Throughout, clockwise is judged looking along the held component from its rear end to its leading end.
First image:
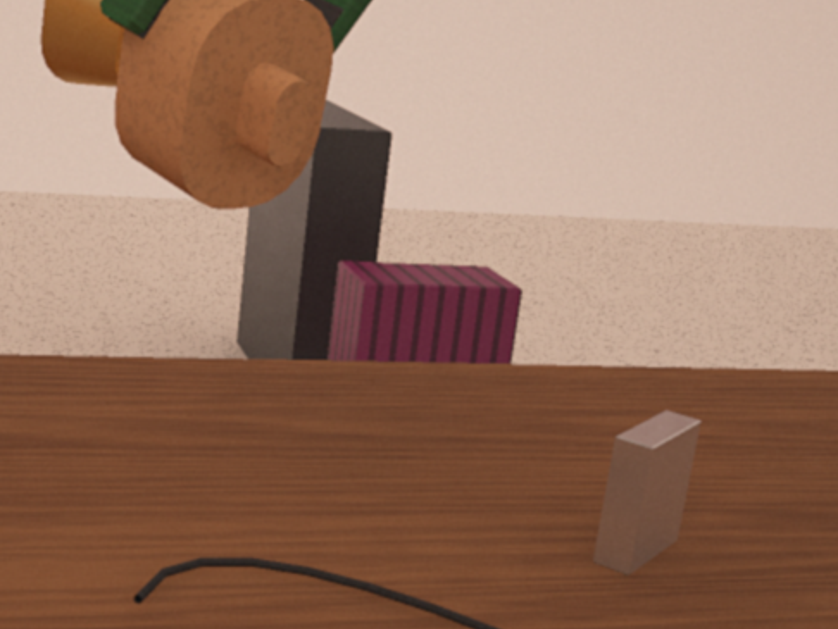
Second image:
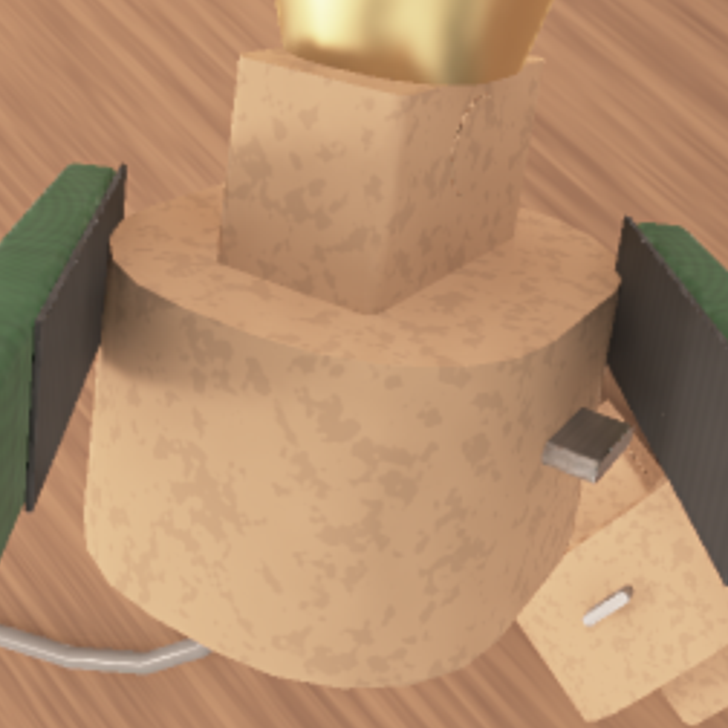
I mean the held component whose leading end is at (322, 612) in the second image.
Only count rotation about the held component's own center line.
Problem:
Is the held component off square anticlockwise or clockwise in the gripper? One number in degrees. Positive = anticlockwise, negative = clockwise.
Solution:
-32

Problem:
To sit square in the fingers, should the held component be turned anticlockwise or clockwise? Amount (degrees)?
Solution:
32 deg anticlockwise
